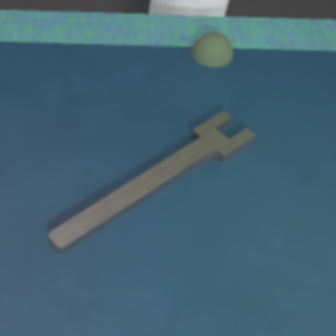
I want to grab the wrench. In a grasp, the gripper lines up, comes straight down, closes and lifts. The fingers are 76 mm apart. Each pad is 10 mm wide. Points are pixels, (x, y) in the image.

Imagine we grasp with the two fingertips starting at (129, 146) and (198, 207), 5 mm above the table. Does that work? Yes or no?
Yes
